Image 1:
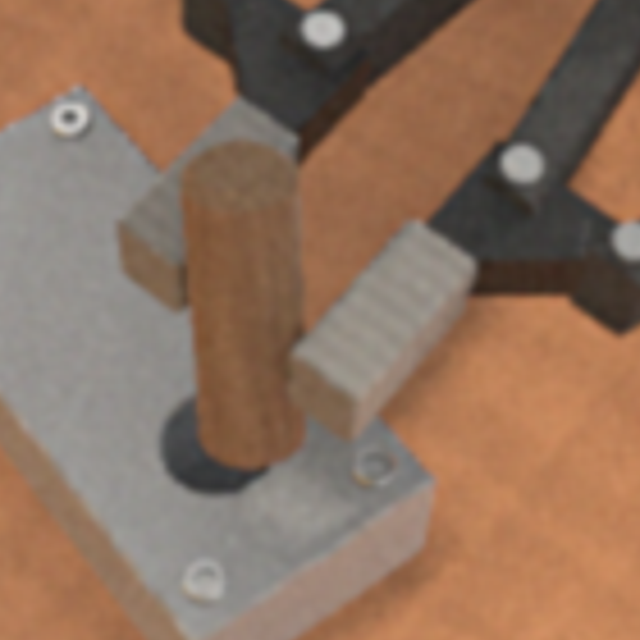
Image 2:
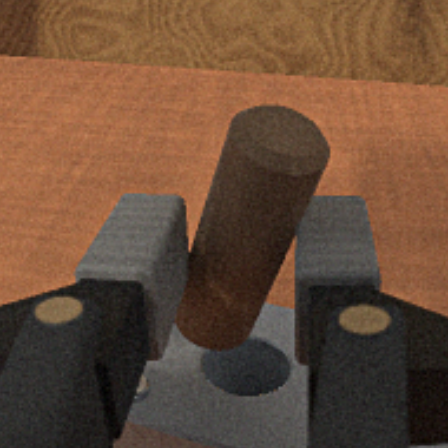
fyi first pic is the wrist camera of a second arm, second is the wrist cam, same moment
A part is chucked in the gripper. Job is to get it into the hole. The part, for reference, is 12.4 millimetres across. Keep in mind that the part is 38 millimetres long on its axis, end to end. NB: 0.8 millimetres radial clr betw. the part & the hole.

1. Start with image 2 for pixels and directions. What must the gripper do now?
Tilt the part's top 13 degrees left and 15 degrees to the far side, pivoting on its bottom. Move the part 5.7 mm right and 0.7 mm to the near side. Then push it straight in.
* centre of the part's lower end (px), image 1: [253, 440]
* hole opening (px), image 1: [217, 442]
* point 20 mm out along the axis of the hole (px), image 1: [215, 358]
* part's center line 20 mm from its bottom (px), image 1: [246, 305]
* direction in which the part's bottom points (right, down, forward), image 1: [0.07, 0.83, 0.55]
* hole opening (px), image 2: [246, 364]
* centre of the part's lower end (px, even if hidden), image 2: [210, 322]
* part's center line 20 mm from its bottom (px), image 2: [243, 235]
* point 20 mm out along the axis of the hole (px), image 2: [251, 261]
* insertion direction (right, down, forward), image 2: [-0.08, 0.94, 0.32]
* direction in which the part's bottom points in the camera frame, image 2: [-0.31, 0.80, 0.51]
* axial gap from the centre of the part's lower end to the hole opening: 7.9 mm
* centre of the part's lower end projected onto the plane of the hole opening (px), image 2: [210, 360]
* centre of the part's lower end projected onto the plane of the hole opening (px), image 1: [253, 470]
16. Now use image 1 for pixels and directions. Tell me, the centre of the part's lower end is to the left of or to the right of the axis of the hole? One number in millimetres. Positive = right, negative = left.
4.2
